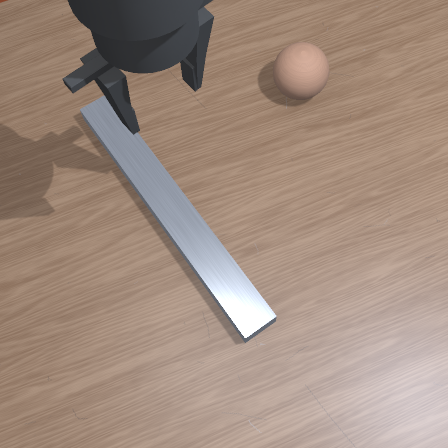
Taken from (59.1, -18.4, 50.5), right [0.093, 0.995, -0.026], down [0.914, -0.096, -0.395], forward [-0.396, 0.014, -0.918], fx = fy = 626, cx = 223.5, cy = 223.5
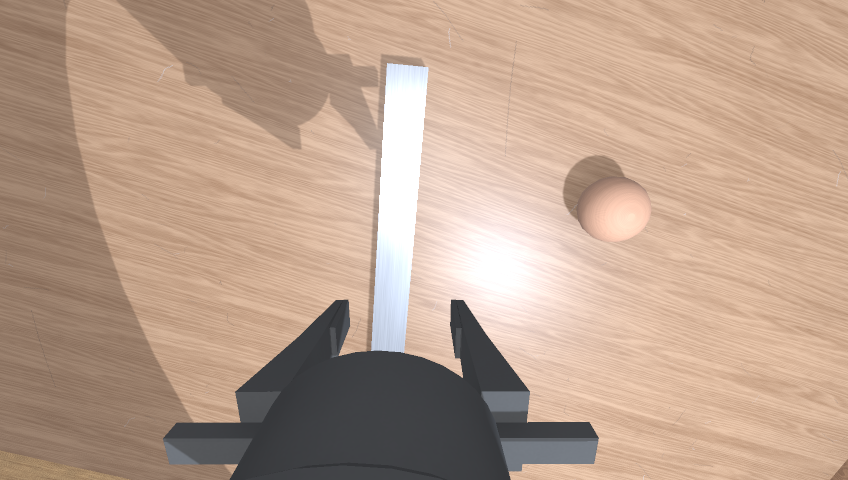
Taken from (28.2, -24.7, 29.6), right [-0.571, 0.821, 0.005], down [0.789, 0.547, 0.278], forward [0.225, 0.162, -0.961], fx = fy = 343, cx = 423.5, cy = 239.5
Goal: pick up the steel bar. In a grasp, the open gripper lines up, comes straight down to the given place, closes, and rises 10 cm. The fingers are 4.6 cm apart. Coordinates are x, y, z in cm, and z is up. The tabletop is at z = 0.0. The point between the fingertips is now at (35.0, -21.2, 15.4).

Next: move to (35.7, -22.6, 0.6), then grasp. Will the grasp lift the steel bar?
Yes

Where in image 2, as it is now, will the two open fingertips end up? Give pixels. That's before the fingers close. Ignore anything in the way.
(367, 229) and (419, 229)

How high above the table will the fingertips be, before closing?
0.6 cm

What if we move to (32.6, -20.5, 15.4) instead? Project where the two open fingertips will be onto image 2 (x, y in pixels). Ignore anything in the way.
(392, 281) and (495, 281)

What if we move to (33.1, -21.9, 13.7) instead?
(364, 260) and (458, 260)
